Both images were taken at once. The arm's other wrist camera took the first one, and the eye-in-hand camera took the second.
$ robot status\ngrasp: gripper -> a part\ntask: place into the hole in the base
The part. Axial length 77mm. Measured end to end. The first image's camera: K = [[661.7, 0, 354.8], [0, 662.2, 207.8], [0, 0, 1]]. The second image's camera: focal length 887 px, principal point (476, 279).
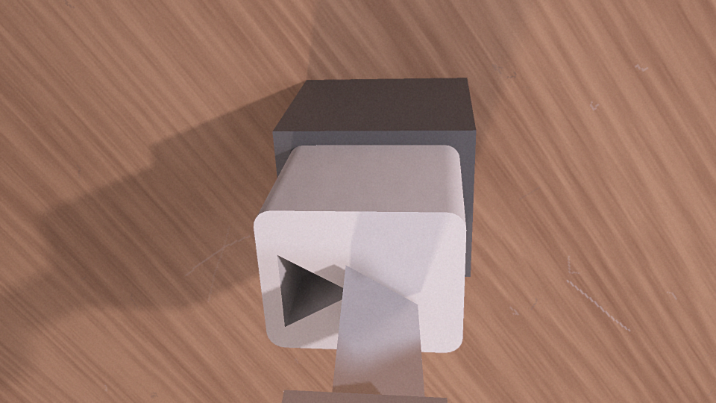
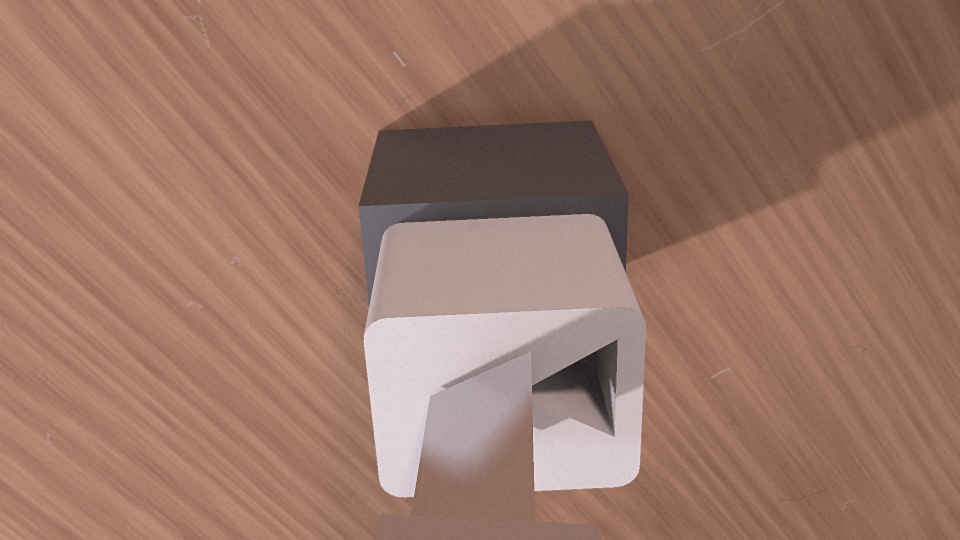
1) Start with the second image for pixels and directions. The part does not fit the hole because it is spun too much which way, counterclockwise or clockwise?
clockwise
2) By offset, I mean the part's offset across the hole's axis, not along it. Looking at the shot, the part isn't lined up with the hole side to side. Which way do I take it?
Right
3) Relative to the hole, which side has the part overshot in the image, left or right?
Left
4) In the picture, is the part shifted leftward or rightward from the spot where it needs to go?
It's shifted leftward.
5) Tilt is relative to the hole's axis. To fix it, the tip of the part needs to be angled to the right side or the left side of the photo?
It needs to be angled to the left side.
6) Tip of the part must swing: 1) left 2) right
1
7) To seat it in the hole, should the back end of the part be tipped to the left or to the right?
right
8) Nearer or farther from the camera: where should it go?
farther
